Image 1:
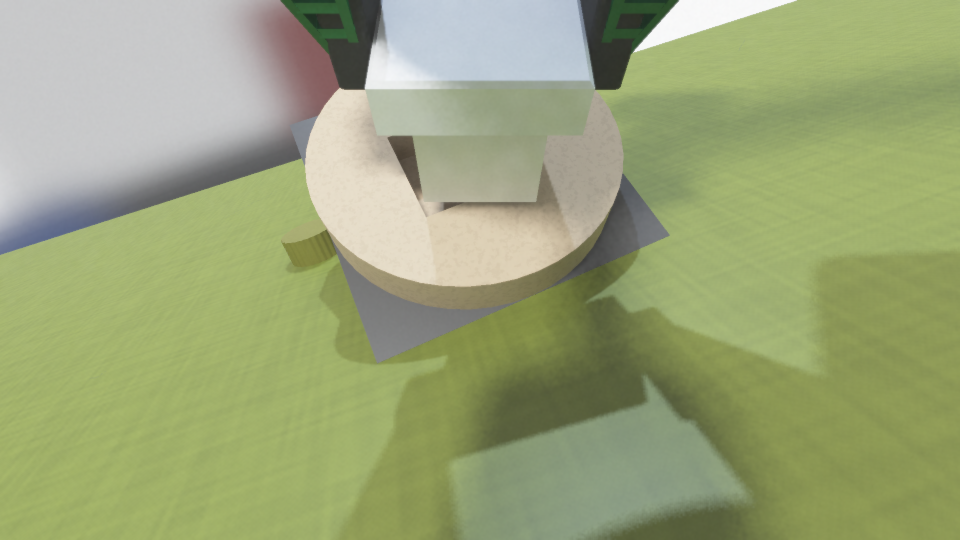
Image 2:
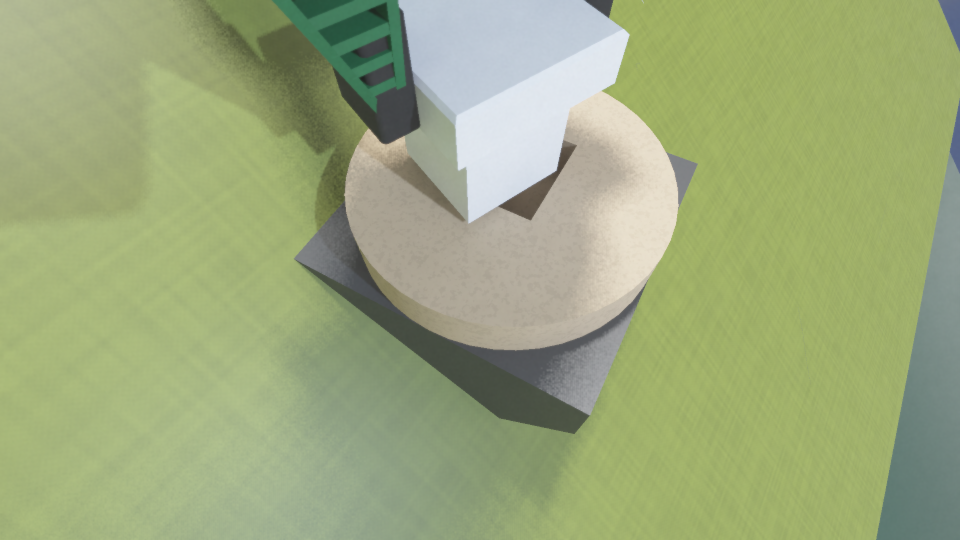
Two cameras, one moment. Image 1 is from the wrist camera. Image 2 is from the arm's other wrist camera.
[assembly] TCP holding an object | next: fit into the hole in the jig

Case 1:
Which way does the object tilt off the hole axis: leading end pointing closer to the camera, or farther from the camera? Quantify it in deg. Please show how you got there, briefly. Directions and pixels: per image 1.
Leading end at (479, 159)
30 mm back along its center line: (479, 64)
If it were straight, that would be at (478, 67)
The difference has a component of 2.6 px farther from the camera
At about 3.21 px/mm, that's 2.6 / 3.21 = 0.8 mm
Its rear end leans asin(0.8 / 30) = 2° that way, so its leading end points closer to the camera
Final answer: Closer, 2°

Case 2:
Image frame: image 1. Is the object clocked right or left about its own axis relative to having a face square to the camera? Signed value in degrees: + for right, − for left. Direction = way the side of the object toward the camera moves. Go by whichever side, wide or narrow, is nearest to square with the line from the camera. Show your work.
Across its leading end, its midline runs from (426, 159) to (533, 159)
Square to the camera, that would run from (426, 159) to (533, 159)
So it's rolled about 0°
Final answer: 0

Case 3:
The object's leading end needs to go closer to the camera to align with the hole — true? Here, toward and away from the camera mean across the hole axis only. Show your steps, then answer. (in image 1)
Image 1: leading end at (479, 159), hole at (456, 157)
Image 2: leading end at (481, 161), hole at (505, 161)
Let g be the gap along the axis, d the offset away from image 1's camera, and s the offset to the right in image 1
s ≈ 6.6 mm
In image 1 it looks -1.0 mm out along the axis: 0.65 g + 0.76 d - 0.03 s = -1.0
In image 2 it looks -0.5 mm out along the axis: 0.69 g - 0.53 d - 0.5 s = -0.5
Solving: g = 2.0 mm, d = -2.7 mm
Final answer: No

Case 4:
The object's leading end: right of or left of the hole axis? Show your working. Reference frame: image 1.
Leading end at (479, 159), hole at (456, 157)
Gap along the axis ≈ 1.9 mm
Pushed straight in, it lands at (480, 163)
Its miss has a component of 23.6 px right
Scale that way ≈ 3.6 px/mm
Offset = 23.6 / 3.6 = 6.6 mm
Final answer: Right

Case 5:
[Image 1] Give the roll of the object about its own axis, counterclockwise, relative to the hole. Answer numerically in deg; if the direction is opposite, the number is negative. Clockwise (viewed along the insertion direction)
-25

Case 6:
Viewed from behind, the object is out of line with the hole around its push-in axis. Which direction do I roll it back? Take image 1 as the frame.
Counterclockwise

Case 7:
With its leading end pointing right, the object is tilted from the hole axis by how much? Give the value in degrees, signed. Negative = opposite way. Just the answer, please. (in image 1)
-1

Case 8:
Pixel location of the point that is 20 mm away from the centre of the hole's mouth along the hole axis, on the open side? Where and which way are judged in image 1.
(451, 101)

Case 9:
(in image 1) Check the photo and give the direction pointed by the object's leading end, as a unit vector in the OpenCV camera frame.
[0.00, 0.48, 0.88]

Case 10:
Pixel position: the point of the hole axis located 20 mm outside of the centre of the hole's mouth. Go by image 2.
(509, 102)

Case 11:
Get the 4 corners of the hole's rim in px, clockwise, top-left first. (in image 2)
(484, 110), (577, 145), (530, 220), (430, 177)

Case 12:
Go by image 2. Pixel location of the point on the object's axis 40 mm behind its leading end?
(481, 23)

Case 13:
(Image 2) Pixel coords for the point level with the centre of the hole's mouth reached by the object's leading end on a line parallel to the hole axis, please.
(481, 166)
